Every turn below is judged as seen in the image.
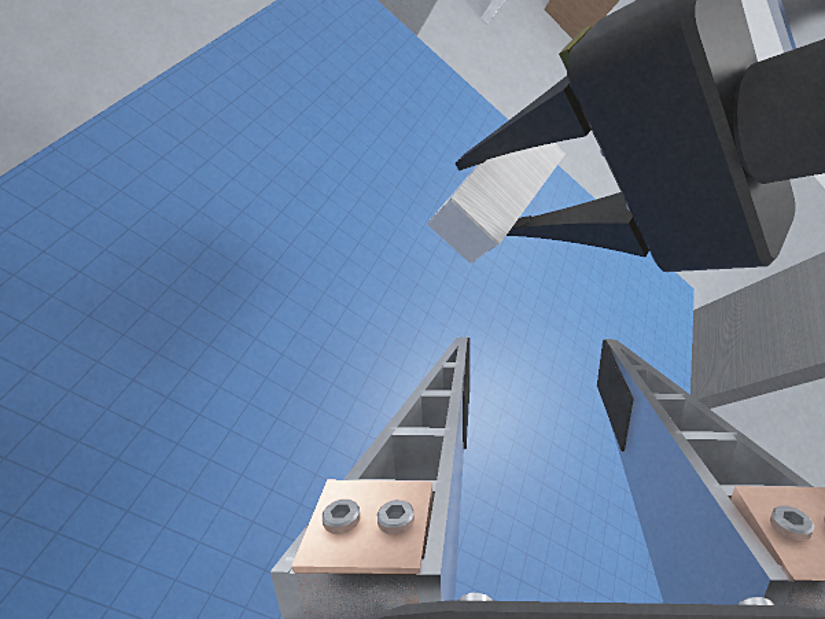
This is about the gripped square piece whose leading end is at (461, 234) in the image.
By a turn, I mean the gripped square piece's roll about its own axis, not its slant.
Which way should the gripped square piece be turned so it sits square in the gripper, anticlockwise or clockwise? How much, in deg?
Clockwise, 18°
